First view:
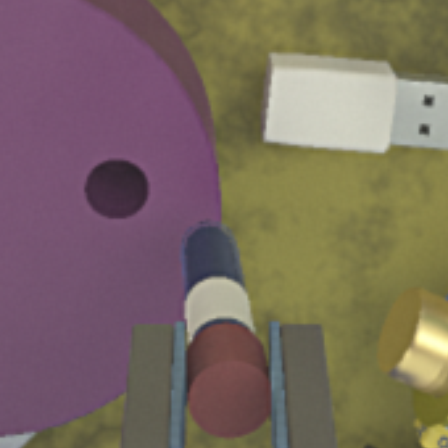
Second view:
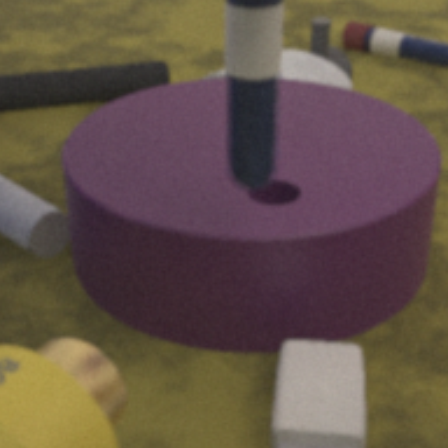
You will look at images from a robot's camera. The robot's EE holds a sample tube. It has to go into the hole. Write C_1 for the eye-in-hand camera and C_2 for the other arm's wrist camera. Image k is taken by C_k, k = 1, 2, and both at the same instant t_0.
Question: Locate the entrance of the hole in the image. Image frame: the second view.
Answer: [274, 192]

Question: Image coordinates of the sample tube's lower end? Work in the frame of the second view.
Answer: [251, 188]

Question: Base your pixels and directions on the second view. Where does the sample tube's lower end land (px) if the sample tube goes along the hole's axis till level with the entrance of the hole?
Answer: [251, 229]

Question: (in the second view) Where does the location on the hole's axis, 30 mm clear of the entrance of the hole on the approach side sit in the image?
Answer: [278, 39]

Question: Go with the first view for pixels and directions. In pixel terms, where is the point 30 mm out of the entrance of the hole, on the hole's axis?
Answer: [109, 278]

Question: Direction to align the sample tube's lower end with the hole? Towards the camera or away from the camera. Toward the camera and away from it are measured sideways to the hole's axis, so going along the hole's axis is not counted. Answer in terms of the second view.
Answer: Away

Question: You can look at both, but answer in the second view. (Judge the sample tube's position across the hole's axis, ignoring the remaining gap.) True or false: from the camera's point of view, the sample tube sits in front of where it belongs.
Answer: True

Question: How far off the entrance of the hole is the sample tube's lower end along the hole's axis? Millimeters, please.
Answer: 8.2 mm

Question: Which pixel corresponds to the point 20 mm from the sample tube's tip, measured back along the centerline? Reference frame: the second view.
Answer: [253, 78]

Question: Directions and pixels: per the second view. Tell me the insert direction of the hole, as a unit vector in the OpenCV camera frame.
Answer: [-0.01, 0.87, 0.49]

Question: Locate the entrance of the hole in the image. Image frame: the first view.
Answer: [117, 189]

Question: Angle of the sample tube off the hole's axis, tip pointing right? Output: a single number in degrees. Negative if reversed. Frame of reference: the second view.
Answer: 0.0

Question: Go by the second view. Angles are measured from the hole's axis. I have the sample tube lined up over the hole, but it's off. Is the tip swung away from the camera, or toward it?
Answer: Away from the camera.

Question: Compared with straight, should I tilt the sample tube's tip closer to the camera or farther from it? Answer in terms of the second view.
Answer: Closer to the camera.

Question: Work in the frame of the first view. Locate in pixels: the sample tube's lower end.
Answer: [207, 236]

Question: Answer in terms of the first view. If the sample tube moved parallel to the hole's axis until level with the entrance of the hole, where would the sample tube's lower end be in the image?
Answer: [205, 214]

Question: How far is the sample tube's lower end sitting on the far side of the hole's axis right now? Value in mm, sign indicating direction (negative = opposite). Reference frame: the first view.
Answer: 4.2

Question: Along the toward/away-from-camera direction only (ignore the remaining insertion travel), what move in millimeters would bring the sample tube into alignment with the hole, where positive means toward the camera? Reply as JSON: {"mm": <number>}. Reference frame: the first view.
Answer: {"mm": 4.2}
